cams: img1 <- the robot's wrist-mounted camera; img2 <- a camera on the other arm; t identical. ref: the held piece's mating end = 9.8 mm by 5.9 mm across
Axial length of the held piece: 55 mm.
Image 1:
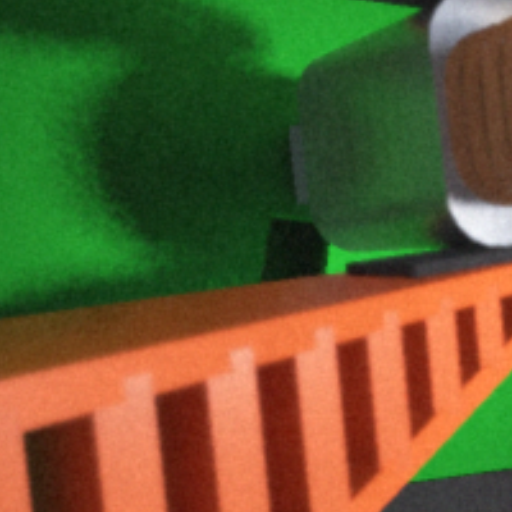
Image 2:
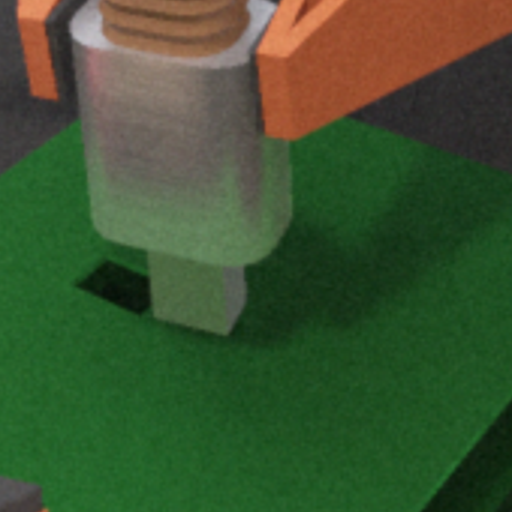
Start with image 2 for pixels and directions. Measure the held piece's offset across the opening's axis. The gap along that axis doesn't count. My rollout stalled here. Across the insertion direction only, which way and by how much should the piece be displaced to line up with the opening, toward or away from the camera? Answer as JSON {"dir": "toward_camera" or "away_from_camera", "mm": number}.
{"dir": "away_from_camera", "mm": 8}
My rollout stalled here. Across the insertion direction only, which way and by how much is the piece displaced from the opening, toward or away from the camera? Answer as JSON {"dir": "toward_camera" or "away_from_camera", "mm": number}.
{"dir": "toward_camera", "mm": 8}
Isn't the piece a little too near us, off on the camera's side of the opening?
Yes
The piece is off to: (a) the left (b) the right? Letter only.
b
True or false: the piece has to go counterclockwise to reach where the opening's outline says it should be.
False.
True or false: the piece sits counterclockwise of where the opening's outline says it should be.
True.
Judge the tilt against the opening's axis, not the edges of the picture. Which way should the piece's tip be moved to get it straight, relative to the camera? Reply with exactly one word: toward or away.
toward
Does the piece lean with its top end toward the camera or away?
toward
